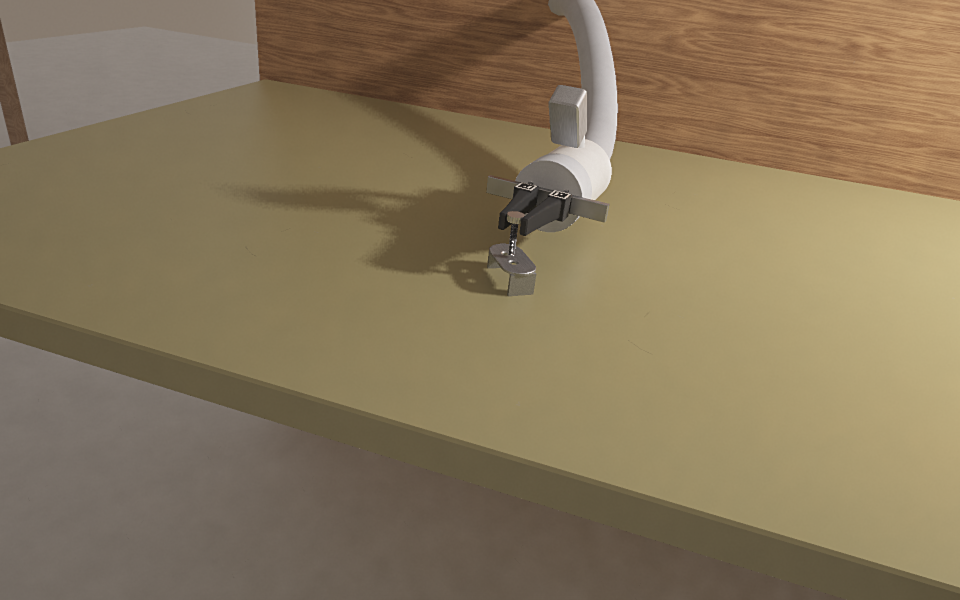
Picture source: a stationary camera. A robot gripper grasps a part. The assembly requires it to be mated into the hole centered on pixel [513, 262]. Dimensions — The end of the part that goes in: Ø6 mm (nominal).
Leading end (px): [511, 254]
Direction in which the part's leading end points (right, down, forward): [-0.09, 0.87, 0.48]

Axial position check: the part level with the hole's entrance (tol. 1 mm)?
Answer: No
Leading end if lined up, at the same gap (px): [513, 259]
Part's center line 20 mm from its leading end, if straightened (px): [514, 232]
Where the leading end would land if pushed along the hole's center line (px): [510, 257]

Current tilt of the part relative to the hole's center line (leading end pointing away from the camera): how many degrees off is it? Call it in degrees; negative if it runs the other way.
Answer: 0.2

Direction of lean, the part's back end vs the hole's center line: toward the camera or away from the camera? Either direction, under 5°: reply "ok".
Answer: ok

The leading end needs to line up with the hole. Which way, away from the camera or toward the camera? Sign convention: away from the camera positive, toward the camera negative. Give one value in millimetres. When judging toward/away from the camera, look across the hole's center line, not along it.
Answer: -9

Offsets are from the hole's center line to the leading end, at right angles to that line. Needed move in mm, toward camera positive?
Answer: 9 mm

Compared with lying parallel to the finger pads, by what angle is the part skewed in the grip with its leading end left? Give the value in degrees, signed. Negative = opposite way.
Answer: -0.3

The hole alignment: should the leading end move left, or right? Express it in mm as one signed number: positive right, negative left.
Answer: 3
